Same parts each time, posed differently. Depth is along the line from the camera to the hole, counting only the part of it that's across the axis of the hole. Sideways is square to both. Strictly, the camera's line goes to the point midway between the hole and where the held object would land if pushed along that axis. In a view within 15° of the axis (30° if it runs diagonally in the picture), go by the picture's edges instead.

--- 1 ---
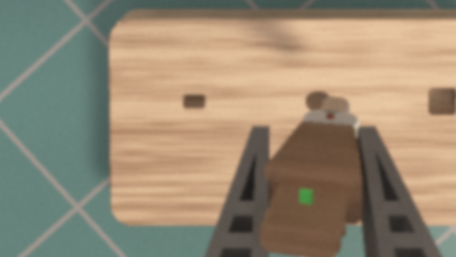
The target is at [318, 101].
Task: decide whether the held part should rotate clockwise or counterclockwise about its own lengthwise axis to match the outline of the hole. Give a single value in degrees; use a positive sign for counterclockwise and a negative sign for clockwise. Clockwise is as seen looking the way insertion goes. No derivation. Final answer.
0

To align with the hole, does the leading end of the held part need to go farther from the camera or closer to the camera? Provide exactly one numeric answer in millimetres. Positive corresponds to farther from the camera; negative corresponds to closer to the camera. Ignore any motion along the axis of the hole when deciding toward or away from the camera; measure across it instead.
3

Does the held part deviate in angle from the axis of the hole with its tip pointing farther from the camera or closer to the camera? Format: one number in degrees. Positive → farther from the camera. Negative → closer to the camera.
2

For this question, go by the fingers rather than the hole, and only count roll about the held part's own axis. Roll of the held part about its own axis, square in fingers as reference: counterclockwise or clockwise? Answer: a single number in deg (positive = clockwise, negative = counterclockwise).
0

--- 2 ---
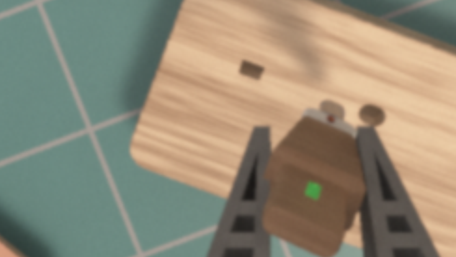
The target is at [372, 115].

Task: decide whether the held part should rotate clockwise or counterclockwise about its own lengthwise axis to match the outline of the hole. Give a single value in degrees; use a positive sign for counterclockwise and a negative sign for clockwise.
-2

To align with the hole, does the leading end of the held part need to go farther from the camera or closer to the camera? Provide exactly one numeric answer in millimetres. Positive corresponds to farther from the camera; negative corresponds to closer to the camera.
7

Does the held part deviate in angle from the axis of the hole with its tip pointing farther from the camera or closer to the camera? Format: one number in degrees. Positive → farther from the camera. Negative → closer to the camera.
6

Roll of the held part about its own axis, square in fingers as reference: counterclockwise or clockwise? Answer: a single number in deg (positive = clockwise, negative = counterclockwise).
19

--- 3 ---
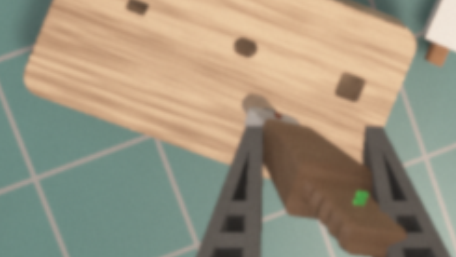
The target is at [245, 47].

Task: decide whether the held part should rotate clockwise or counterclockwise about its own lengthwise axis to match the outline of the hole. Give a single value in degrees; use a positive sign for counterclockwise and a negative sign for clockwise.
0

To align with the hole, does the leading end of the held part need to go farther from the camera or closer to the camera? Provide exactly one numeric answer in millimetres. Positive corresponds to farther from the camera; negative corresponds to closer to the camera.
-4

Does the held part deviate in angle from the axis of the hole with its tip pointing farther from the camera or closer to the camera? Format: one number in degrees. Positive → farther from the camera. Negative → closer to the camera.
-3

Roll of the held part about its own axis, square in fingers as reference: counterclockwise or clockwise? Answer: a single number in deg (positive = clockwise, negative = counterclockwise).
22

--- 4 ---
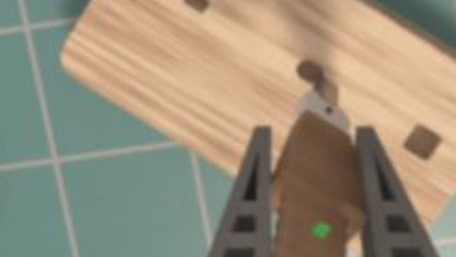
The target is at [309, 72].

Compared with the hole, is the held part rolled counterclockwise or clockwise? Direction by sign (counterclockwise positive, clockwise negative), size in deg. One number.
0

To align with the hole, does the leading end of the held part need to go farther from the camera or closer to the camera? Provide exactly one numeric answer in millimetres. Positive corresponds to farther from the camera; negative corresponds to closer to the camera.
-3

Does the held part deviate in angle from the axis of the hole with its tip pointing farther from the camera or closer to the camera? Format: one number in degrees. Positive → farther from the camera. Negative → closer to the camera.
-8

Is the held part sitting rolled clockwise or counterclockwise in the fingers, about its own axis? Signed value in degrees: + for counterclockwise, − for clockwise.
-31

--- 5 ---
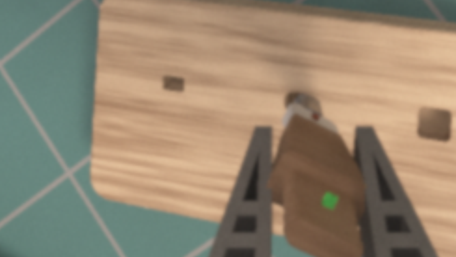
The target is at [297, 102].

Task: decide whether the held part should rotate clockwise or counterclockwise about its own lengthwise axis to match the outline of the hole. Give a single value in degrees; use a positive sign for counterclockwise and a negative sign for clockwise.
23

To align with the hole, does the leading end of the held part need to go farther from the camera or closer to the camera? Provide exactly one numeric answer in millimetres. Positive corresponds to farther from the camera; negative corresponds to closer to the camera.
1

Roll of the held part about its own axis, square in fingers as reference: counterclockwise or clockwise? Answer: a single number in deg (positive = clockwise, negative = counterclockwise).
26

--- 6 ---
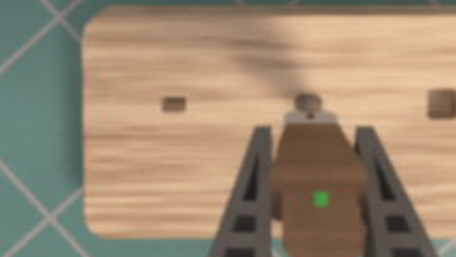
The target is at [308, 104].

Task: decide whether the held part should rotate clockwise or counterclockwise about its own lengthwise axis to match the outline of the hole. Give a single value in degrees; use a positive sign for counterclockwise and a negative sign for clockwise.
0

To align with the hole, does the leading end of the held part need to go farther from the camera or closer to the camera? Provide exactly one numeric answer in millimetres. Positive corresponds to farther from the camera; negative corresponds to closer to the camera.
0

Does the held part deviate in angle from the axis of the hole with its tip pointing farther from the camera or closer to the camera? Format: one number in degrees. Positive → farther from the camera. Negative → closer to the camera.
0

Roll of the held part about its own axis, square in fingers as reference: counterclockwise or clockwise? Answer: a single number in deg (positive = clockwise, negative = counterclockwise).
0

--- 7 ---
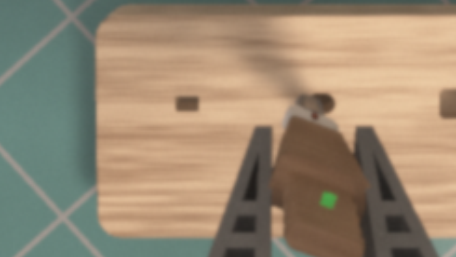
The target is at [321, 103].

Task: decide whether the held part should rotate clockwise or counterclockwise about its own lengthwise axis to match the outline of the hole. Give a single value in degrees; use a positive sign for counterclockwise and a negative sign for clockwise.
21

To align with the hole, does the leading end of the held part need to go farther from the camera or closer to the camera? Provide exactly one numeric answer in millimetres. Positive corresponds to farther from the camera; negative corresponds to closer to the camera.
0

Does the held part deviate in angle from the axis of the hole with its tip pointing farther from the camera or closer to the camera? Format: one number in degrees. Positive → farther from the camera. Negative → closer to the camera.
0

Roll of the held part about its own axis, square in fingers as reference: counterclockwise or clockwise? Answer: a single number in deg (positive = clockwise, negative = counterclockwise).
21
